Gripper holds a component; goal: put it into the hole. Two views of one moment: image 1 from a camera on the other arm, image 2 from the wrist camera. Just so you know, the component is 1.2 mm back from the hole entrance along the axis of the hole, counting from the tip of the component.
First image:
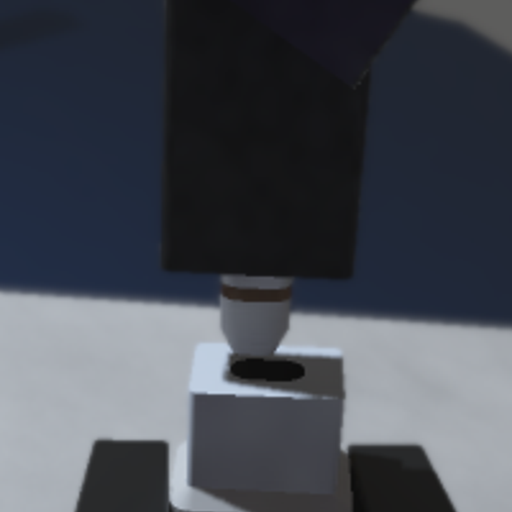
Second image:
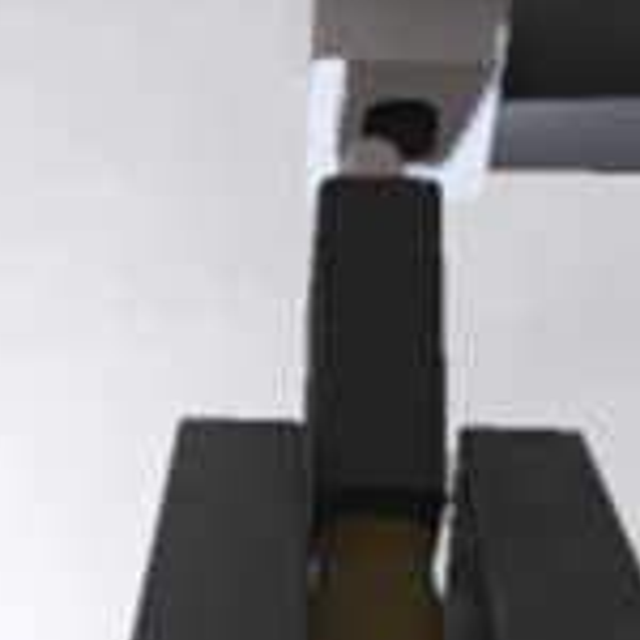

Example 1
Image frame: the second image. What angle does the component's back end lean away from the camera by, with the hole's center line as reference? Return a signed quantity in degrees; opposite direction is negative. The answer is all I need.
0
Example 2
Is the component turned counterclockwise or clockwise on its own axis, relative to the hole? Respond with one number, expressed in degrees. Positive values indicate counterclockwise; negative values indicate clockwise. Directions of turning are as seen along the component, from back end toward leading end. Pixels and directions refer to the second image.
-2
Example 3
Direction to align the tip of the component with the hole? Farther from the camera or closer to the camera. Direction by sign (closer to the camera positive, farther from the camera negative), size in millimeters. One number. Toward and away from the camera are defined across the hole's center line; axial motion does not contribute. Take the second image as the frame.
1
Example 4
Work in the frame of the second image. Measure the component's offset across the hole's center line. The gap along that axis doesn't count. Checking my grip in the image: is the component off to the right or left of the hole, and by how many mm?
Left, 2 mm
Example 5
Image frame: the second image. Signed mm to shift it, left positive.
-2 mm
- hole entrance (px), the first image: (267,369)
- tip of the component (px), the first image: (253,349)
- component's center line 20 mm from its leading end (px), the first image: (265,117)
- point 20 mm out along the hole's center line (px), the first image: (281,137)
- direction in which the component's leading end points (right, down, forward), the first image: [0.00, 0.86, 0.51]
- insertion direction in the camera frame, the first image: [0.00, 0.86, 0.50]
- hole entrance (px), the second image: (399,131)
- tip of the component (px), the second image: (370,159)
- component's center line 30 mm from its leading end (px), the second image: (372,560)
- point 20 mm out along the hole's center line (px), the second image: (401,389)
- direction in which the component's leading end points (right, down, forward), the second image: [0.04, -0.88, 0.47]
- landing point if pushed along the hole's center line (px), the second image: (370,145)
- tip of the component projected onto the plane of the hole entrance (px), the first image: (252,361)
